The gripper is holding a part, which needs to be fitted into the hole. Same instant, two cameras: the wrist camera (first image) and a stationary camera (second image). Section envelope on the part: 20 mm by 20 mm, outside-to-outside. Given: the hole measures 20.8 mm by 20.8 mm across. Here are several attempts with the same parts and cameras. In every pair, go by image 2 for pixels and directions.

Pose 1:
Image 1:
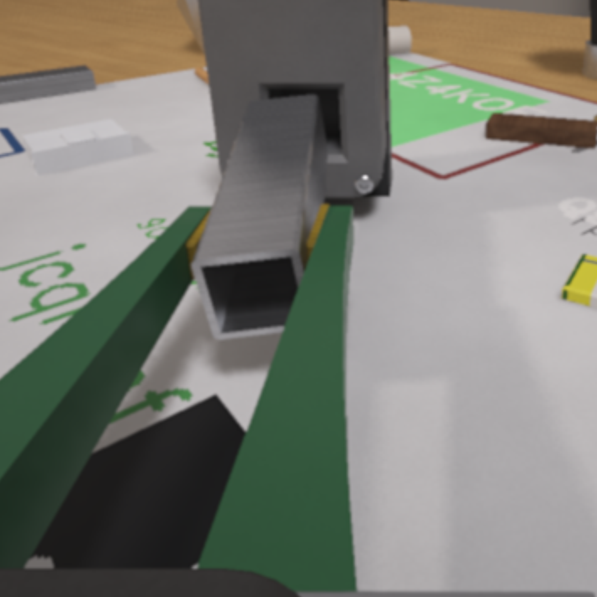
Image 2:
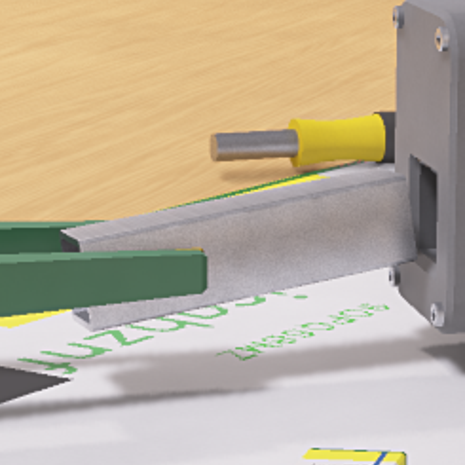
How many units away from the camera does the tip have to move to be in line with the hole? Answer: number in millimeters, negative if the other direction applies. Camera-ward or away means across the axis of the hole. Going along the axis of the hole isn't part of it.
-3.5

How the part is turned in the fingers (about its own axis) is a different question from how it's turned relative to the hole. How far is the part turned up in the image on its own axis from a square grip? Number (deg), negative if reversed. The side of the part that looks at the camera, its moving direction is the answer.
3.9

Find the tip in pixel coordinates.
(397, 213)

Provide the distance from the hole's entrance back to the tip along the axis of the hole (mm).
5.0 mm

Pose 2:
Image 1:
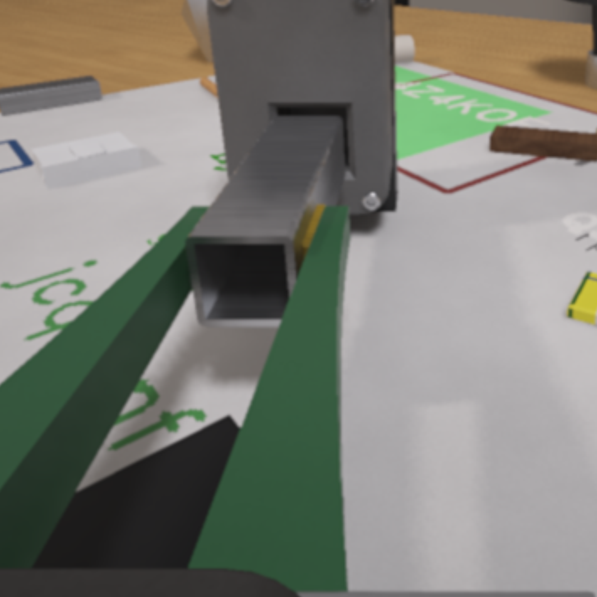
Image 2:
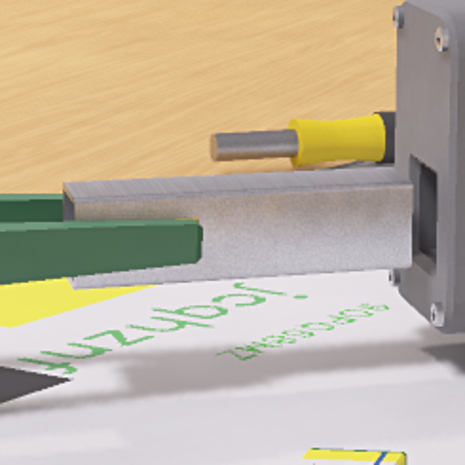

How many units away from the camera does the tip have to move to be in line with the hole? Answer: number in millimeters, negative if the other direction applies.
0.0

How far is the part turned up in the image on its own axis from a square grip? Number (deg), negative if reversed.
0.0

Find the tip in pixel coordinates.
(400, 216)

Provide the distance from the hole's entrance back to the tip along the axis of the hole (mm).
5.0 mm

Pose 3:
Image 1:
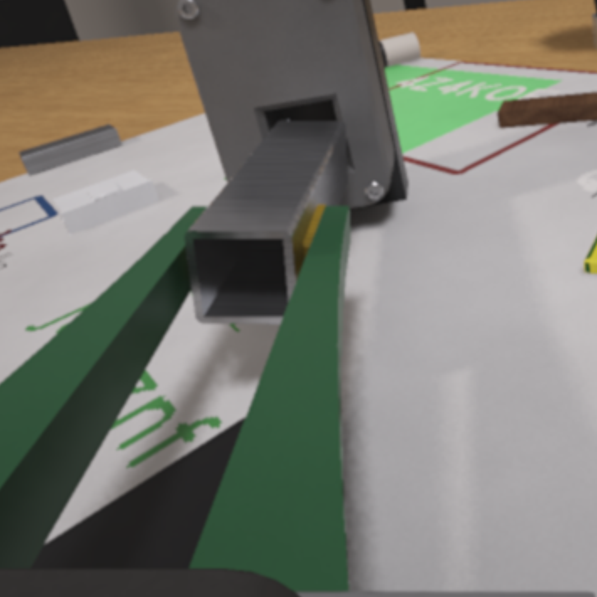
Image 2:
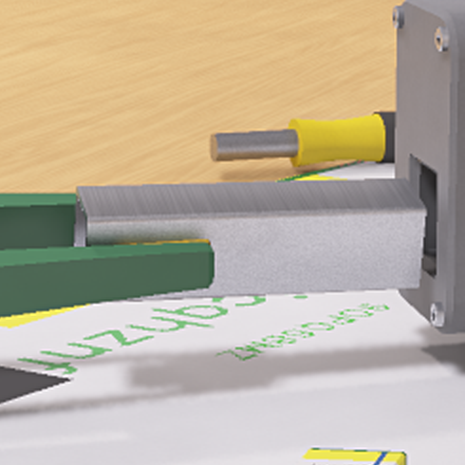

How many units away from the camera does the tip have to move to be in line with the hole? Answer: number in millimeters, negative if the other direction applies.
1.2

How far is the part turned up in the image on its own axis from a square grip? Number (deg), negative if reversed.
0.0

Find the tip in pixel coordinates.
(411, 232)

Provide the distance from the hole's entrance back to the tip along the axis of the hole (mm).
2.9 mm
